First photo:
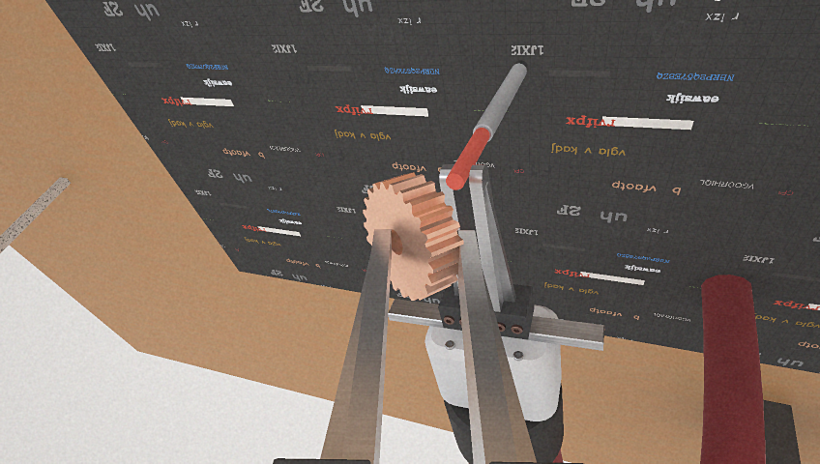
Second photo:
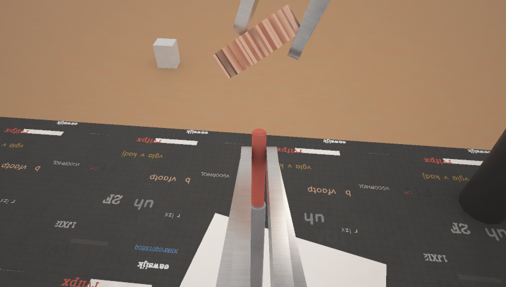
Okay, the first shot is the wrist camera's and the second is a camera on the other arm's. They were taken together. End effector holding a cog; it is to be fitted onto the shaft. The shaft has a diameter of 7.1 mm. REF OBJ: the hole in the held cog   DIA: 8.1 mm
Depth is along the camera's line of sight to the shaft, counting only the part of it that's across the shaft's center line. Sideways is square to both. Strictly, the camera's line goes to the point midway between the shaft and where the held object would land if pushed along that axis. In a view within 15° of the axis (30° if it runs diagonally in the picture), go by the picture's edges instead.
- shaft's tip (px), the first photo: [454, 183]
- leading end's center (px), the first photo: [425, 230]
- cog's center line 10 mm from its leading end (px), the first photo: [398, 240]
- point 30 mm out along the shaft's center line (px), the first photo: [428, 227]
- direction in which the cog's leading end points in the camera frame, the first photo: [0.82, -0.30, 0.49]
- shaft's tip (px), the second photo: [259, 130]
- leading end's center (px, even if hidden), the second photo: [263, 53]
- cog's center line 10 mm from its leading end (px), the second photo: [251, 33]
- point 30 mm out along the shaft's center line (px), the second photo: [260, 68]
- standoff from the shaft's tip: 36 mm
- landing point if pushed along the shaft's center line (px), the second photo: [261, 128]
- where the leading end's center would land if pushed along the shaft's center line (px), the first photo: [456, 176]
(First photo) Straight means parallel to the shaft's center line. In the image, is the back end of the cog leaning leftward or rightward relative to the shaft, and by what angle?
Leftward, 33°
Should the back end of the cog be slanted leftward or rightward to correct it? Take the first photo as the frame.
It should be slanted rightward.
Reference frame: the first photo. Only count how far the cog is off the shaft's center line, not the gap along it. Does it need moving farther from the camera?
Yes.
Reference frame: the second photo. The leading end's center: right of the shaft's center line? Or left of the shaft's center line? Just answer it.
right
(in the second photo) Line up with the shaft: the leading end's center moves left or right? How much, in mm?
1 mm left
